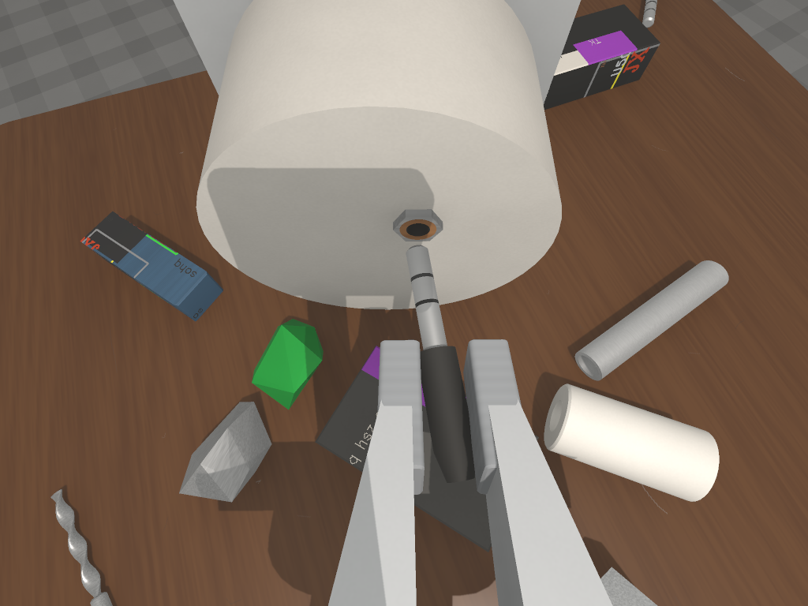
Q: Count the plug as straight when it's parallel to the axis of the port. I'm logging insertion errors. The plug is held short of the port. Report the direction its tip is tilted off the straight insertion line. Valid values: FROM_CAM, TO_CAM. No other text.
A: TO_CAM
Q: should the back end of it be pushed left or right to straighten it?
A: left
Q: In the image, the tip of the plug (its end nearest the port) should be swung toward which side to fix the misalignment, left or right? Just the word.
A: right
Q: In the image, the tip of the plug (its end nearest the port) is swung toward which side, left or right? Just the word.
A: left
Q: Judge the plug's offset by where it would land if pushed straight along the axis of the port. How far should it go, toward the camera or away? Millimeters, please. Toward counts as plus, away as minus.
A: +4 mm
